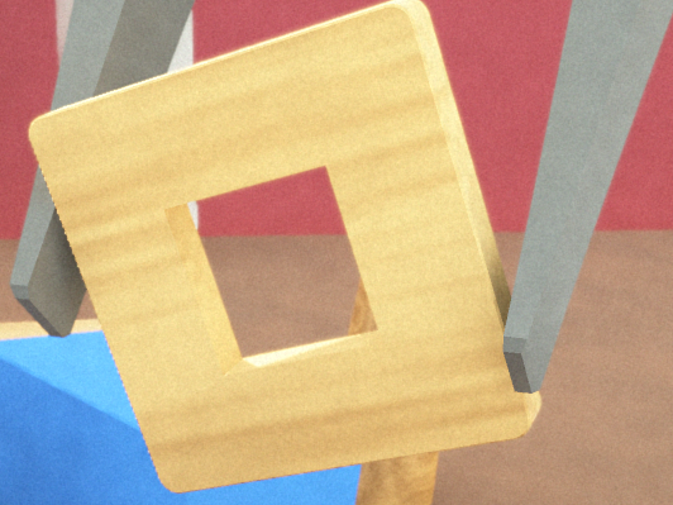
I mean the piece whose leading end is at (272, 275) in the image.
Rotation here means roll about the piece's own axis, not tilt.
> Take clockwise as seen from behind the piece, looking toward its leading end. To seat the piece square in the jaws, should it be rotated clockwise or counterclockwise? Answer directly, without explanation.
counterclockwise
